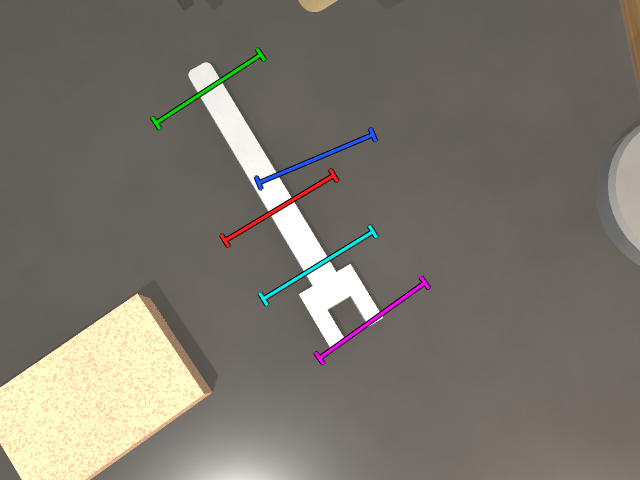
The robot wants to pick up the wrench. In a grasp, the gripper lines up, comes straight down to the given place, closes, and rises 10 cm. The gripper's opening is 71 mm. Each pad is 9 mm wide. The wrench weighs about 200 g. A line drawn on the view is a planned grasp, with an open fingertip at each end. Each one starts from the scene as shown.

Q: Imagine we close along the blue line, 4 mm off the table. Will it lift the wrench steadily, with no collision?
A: No.

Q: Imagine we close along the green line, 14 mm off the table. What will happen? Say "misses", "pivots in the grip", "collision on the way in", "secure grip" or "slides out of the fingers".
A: misses
